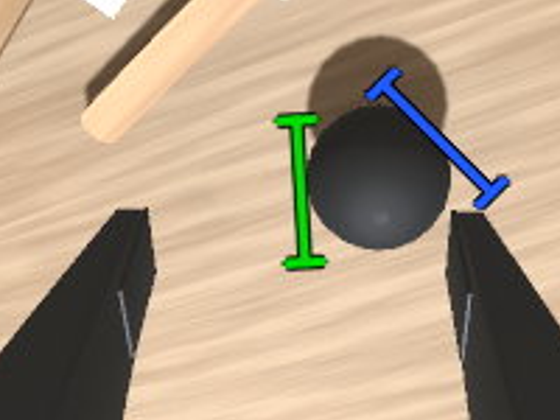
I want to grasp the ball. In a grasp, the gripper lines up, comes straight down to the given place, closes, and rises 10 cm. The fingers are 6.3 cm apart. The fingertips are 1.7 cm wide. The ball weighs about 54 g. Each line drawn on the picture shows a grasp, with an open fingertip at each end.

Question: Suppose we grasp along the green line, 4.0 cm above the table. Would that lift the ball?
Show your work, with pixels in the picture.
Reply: Open fingertips: (296, 120) and (305, 262)
Way in: clear.
The fingers overlap it by 0.6 cm from their tips.
They meet a corner or a slope.
That's too steep for friction to hold.
Answer: No
